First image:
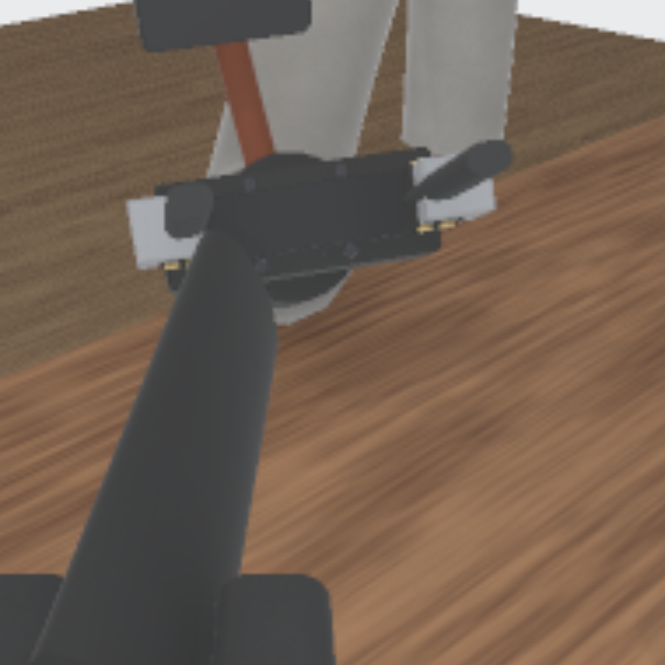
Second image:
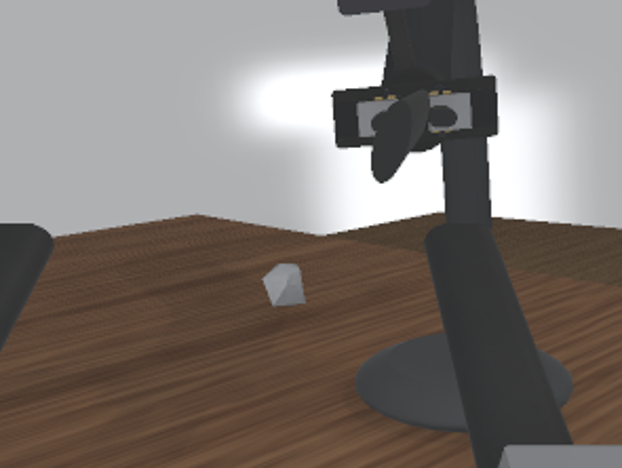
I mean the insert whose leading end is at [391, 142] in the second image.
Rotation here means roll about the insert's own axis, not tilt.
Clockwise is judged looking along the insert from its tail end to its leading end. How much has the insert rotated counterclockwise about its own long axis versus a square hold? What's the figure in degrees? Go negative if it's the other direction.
20
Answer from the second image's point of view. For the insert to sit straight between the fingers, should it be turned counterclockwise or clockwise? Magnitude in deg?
20 degrees counterclockwise
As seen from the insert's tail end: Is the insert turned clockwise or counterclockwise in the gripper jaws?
Counterclockwise
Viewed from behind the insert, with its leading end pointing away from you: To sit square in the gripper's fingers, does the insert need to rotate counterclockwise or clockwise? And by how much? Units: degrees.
20 degrees clockwise
